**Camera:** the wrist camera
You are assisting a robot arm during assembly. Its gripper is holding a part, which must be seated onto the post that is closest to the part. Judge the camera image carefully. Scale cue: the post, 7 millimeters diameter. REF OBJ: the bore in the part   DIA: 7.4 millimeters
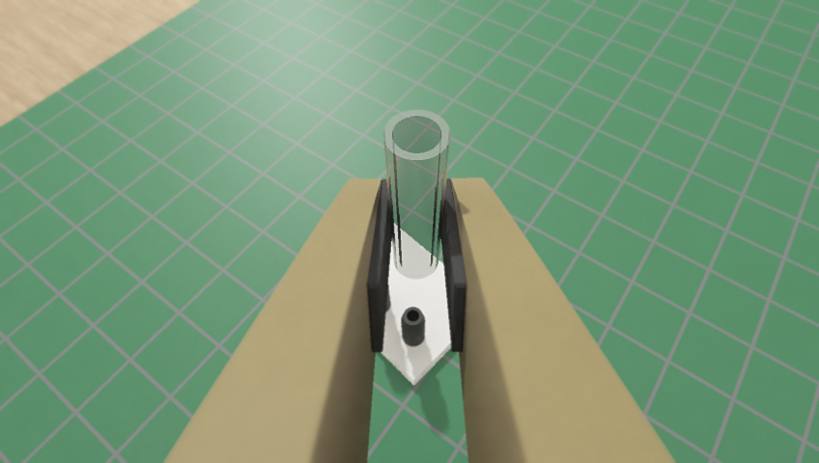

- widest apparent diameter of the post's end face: 20 px
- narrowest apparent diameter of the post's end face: 19 px
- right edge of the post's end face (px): [423, 315]
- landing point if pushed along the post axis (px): [416, 312]
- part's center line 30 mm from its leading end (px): [416, 175]
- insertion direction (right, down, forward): [0.02, 0.53, 0.85]
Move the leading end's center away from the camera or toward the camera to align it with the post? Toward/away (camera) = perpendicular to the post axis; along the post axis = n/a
toward
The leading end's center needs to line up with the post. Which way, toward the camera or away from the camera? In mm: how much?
toward, 1.0 mm
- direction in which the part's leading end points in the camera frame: [0.01, 0.52, 0.86]
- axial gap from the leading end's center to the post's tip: 29.8 mm
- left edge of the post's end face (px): [402, 315]
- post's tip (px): [413, 315]
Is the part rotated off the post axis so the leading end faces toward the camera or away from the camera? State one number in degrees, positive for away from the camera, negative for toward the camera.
1
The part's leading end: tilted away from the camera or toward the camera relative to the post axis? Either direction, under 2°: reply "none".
none
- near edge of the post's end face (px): [413, 325]
